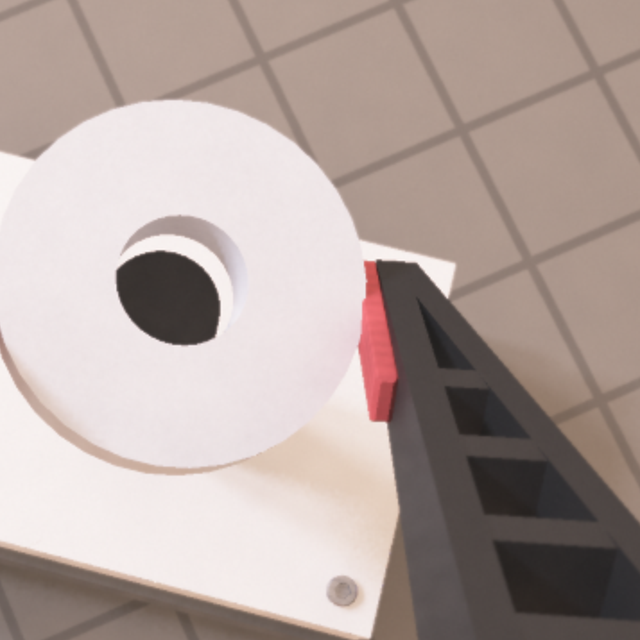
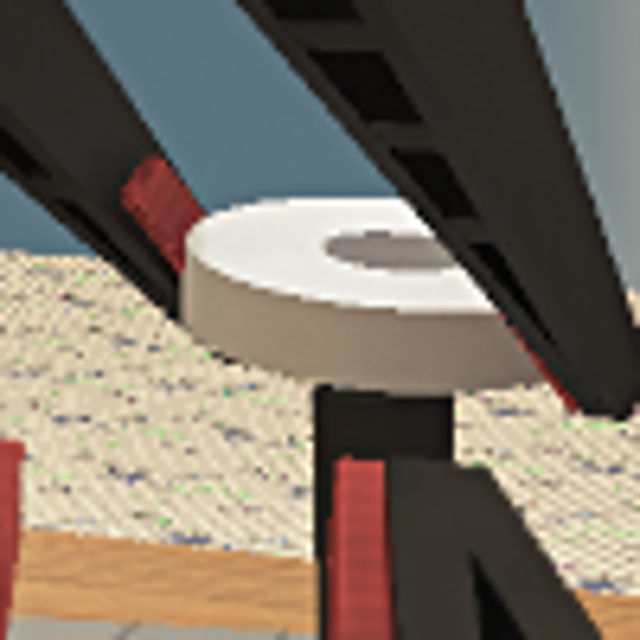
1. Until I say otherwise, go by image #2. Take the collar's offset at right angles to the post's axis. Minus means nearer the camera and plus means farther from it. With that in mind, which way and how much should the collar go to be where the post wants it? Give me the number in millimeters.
+0.7 mm

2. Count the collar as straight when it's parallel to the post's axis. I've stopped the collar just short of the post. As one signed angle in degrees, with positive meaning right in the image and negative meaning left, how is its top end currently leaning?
6°

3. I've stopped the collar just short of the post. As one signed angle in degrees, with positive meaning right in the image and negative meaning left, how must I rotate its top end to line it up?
-6°

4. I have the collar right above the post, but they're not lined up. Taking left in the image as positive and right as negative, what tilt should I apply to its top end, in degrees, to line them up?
6°

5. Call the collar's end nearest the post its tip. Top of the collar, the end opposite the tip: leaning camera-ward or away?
Camera-ward

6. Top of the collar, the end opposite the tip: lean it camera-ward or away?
Away

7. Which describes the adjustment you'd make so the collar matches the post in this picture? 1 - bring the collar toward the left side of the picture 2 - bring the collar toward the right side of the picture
1

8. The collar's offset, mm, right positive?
0.7 mm
